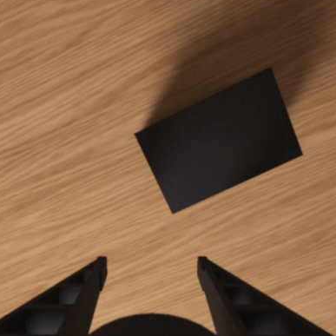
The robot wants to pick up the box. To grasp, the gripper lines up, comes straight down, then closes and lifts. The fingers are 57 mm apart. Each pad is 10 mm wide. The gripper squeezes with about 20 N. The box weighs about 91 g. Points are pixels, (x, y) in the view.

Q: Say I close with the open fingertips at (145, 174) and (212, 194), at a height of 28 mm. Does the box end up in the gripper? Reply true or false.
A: false
